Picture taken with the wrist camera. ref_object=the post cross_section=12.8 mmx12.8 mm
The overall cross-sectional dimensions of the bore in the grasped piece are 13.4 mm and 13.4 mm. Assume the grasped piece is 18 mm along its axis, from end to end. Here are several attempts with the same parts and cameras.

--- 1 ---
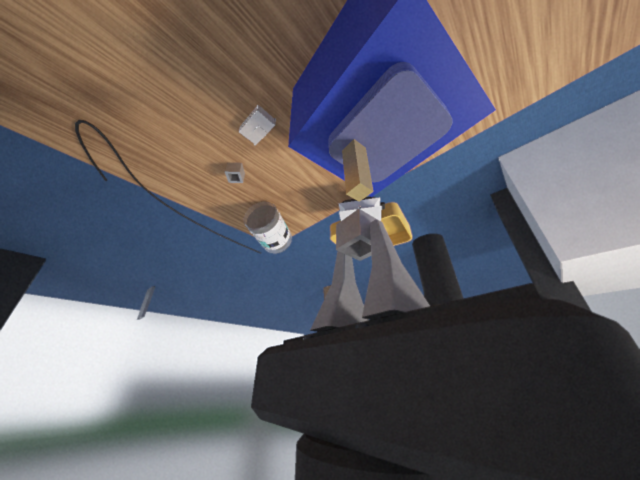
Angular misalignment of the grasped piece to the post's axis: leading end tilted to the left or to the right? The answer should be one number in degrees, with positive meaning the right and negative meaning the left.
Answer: 3

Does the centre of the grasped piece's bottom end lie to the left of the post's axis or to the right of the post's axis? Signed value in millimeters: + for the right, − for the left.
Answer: -2.9

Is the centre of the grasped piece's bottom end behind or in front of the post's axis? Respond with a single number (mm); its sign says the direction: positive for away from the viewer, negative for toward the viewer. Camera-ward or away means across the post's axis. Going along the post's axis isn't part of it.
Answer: -2.6

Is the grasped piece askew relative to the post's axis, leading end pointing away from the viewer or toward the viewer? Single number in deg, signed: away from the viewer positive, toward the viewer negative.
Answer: 4

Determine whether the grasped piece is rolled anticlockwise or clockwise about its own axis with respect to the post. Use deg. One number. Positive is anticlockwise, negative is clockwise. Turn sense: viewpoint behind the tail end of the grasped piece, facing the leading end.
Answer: 1

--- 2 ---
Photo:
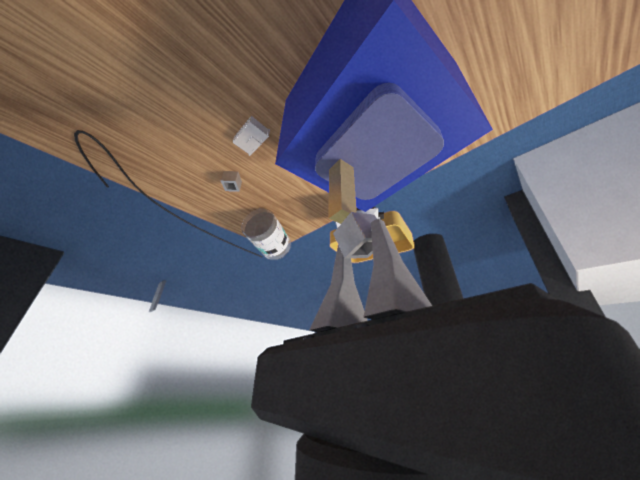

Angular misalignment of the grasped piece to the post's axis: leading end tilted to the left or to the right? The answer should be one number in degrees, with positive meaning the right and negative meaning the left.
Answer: -21

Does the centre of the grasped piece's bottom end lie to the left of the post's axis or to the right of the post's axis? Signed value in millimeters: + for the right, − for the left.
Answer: 6.6

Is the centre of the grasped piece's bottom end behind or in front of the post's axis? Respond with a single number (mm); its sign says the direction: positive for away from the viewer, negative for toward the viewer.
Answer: -3.9

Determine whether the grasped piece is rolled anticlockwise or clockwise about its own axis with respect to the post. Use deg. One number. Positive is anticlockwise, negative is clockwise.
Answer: 6

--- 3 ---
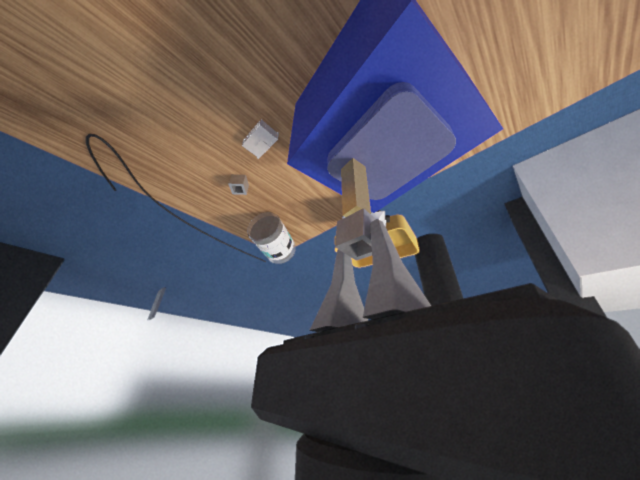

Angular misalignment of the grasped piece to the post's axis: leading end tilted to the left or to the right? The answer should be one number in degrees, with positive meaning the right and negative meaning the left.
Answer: 4

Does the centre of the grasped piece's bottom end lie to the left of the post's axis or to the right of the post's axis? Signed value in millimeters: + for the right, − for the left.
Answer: 1.3

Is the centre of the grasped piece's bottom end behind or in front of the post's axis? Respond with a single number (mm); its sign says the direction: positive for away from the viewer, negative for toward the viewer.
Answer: -4.5

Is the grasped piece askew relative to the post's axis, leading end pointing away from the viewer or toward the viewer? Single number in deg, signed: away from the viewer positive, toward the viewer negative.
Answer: 2

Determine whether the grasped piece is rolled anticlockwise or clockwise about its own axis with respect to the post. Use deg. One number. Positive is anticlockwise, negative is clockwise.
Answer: -8

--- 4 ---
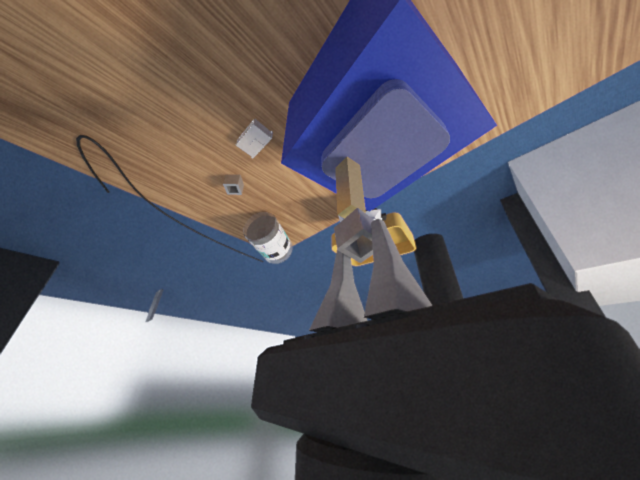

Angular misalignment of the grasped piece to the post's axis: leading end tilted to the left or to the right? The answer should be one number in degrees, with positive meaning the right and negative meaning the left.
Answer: -5

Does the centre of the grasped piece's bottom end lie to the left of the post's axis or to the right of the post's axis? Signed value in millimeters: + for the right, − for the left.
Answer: 2.3

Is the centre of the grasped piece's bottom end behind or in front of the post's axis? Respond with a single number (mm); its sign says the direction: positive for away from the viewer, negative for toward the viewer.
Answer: -0.8

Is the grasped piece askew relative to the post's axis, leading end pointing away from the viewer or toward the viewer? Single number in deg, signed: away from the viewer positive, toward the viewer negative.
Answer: 13

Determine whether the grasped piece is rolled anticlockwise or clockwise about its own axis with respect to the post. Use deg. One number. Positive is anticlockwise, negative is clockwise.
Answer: -4

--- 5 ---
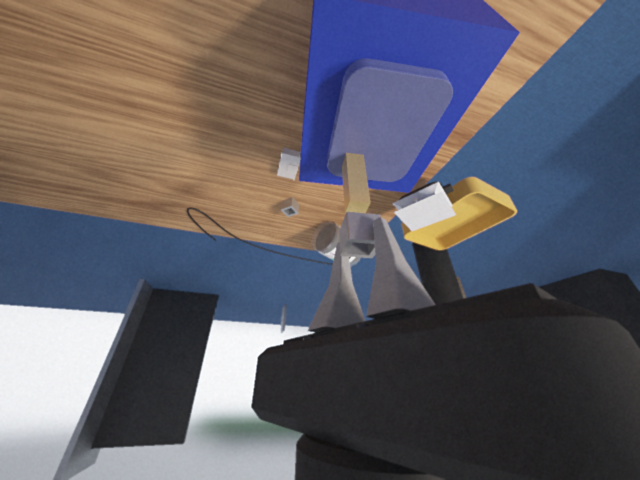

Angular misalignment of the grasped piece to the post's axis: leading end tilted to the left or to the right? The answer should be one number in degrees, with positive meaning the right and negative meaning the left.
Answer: 0

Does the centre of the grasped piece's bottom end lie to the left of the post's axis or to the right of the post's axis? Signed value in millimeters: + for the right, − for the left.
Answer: -0.1

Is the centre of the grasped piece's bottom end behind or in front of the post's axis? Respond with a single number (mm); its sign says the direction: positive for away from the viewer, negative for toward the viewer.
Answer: 0.0

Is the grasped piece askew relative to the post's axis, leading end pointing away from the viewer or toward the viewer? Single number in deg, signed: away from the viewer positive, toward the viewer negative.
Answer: 0

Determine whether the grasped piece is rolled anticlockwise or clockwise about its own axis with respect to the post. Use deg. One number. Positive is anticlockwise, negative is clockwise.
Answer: 0

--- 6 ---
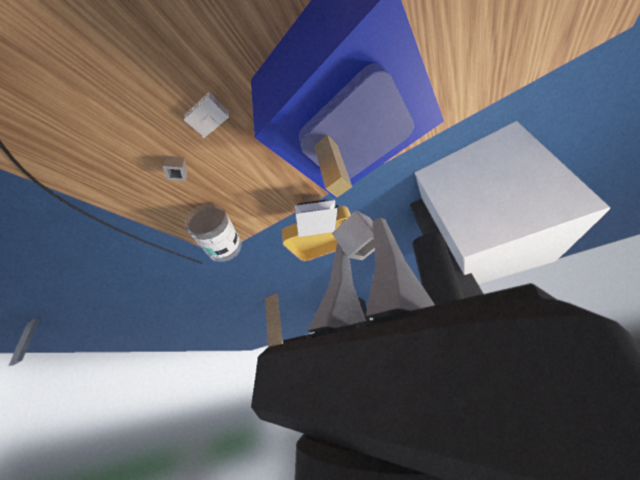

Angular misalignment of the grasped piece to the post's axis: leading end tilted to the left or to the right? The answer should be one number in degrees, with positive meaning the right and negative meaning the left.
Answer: -17

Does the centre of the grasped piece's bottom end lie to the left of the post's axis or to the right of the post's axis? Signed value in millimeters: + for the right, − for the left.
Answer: 0.1

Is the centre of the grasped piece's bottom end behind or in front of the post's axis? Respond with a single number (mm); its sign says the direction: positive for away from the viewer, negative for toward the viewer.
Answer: 3.8

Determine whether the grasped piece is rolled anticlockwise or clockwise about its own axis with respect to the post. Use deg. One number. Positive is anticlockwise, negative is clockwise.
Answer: 1
